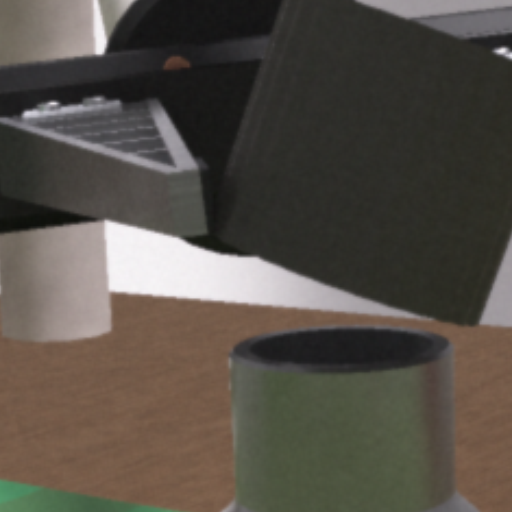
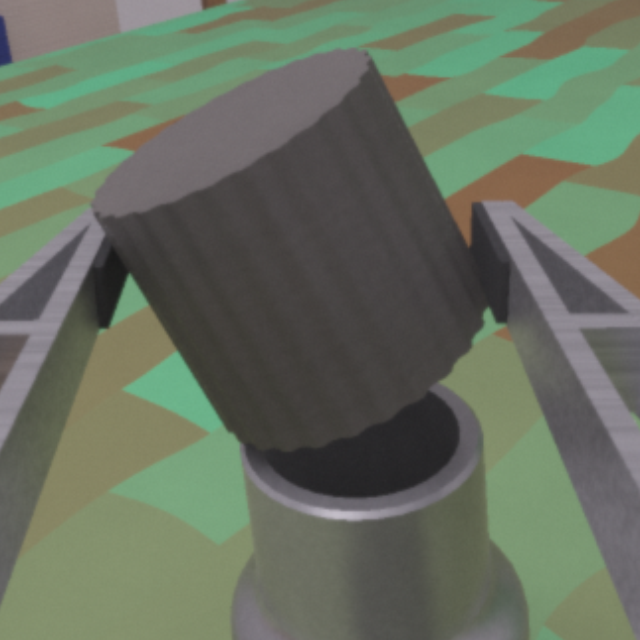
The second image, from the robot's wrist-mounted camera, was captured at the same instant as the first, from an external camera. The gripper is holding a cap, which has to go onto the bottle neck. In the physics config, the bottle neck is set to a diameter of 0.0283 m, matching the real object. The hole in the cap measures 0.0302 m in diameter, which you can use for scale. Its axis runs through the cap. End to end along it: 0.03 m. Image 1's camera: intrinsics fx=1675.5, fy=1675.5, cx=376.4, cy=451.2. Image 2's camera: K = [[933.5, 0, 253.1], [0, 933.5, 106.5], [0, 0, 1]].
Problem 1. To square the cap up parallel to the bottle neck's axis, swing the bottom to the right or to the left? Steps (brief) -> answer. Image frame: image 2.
Bottom at (350, 342)
30 mm back along its center line: (229, 127)
If it were straight, that would be at (326, 99)
The difference has a component of 99.5 px to the left
At about 9.06 px/mm, that's 99.5 / 9.06 = 11.0 mm
Its tail end leans asin(11.0 / 30) = 22° that way, so its bottom points to the right
Answer: left
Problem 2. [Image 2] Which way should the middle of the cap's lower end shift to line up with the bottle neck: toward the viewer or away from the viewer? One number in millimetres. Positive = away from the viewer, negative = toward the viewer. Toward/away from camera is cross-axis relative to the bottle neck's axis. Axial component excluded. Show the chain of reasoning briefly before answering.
Image 2: bottom at (350, 342), bottle neck at (359, 430)
Image 1: bottom at (343, 276), bottle neck at (341, 345)
Let g be the gap along the axis, d the offset away from image 2's camera, and s the offset to the right in image 2
s ≈ 0.0 mm
In image 2 it looks 9.9 mm out along the axis: 0.82 g + 0.58 d = 9.9
In image 1 it looks 8.4 mm out along the axis: 0.98 g - 0.19 d - 0.02 s = 8.4
Solving: g = 9.3 mm, d = 3.9 mm
Answer: -3.9
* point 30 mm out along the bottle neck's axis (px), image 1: (333, 101)
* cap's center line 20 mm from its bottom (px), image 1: (398, 118)
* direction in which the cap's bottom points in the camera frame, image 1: [-0.34, 0.92, 0.18]
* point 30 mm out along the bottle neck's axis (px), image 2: (335, 192)
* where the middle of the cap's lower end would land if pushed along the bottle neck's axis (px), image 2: (356, 411)
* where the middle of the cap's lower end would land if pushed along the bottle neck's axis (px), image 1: (345, 351)
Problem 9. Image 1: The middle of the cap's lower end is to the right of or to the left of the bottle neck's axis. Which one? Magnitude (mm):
0.5 mm right
